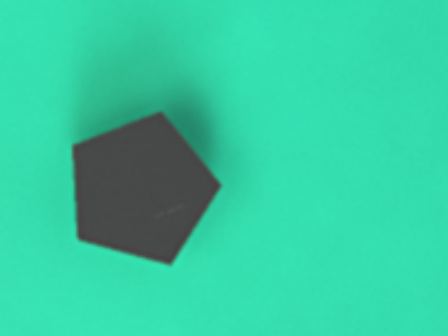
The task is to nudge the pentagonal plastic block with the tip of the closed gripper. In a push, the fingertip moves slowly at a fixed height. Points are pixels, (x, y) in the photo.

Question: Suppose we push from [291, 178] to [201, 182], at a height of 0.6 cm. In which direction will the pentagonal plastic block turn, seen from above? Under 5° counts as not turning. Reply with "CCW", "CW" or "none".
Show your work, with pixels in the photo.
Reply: In the photo, it goes mostly left.
The center of mass is at [138, 188].
The push's line passes through the center of mass.
Pushing left, through the center of mass, slides it with almost no turn.
Answer: none
